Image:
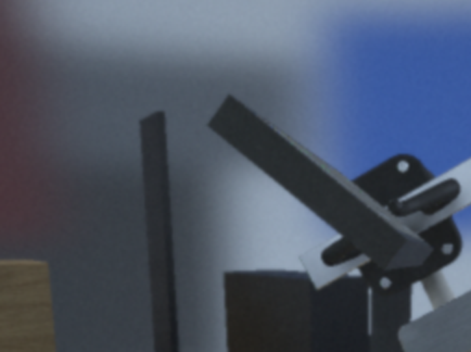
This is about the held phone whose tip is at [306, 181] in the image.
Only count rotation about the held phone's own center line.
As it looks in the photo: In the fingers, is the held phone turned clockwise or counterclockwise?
counterclockwise
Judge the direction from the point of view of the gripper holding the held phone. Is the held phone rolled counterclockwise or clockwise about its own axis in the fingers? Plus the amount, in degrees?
22° clockwise
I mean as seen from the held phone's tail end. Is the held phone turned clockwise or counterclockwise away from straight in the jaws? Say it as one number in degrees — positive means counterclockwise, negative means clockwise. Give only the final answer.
-22
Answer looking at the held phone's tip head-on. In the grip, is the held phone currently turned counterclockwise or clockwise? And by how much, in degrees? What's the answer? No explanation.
22° counterclockwise
